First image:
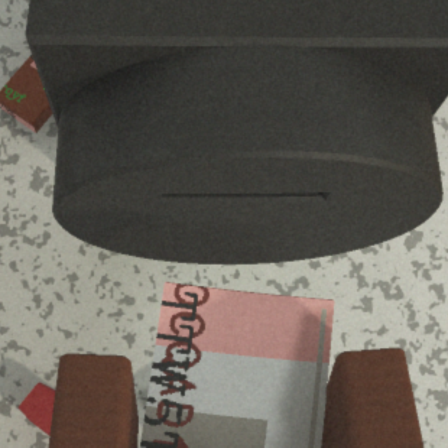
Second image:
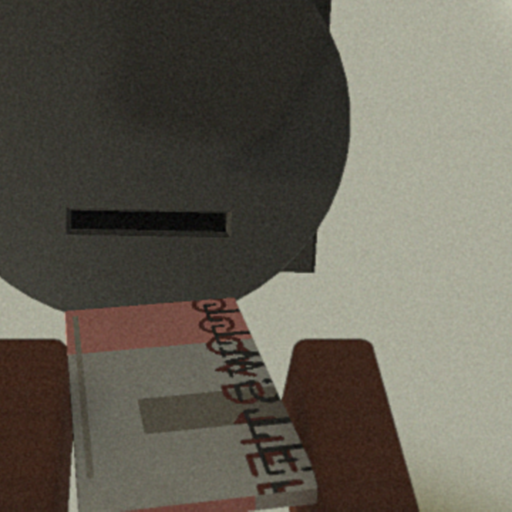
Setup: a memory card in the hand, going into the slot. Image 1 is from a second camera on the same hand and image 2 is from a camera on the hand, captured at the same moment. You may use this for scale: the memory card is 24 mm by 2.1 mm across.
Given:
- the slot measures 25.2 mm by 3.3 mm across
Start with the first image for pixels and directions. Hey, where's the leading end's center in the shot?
(249, 292)

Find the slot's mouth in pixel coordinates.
(243, 198)

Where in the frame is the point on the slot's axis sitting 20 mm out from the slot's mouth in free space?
(246, 326)

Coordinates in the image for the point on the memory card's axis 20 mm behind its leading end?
(232, 431)

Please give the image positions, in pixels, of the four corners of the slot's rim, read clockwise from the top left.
(161, 194), (325, 193), (321, 200), (161, 201)

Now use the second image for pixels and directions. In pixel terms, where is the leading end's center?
(150, 310)

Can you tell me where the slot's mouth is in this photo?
(148, 222)

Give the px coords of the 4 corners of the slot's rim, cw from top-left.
(70, 211), (227, 214), (226, 233), (70, 230)

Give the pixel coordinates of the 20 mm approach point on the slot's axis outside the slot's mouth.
(152, 297)

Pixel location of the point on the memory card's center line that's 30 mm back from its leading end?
(198, 492)

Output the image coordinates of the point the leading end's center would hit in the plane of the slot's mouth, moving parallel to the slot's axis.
(148, 250)

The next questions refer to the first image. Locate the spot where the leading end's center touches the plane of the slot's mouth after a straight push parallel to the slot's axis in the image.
(246, 188)

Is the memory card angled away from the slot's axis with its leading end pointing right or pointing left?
right

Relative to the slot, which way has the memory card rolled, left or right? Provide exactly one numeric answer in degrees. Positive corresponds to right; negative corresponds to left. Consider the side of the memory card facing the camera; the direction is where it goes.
-1

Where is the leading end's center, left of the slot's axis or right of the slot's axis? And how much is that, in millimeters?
right, 0.5 mm

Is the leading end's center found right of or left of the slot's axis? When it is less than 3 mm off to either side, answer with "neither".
neither

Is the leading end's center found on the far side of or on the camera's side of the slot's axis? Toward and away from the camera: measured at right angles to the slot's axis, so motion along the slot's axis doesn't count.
camera's side
